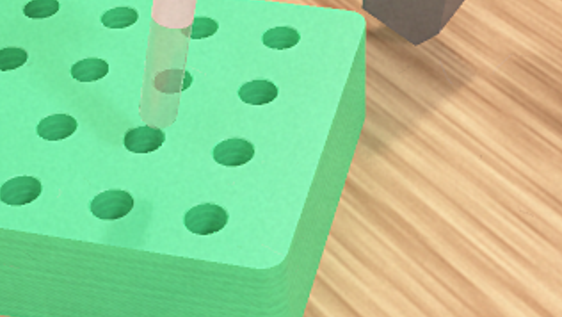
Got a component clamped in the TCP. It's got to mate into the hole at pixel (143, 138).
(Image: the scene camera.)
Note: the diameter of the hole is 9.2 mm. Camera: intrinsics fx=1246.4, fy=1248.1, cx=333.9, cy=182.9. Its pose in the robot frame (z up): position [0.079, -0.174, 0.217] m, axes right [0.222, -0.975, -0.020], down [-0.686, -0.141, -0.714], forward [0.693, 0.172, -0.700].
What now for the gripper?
Tilt the component's back end 13 deg left, pivoting on its tip. Move the component 3.2 mm left and 9.1 mm farther from the camera. Then slide it straight in.
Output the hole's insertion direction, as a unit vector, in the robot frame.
[0.00, 0.00, -1.00]
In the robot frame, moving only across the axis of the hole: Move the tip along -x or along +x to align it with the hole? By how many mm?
6.9 mm +x
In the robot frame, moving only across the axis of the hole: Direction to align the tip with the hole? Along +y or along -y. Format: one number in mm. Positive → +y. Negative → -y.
6.8
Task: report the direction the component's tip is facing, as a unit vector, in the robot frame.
[-0.10, 0.21, -0.97]
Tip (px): [156, 124]
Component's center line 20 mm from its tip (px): [167, 48]
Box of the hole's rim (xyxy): [123, 124, 164, 152]
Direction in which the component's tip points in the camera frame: [-0.21, 0.73, 0.65]
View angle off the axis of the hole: 48 deg
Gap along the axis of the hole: 11.4 mm
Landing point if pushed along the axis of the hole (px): [162, 163]
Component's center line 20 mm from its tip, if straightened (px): [144, 49]
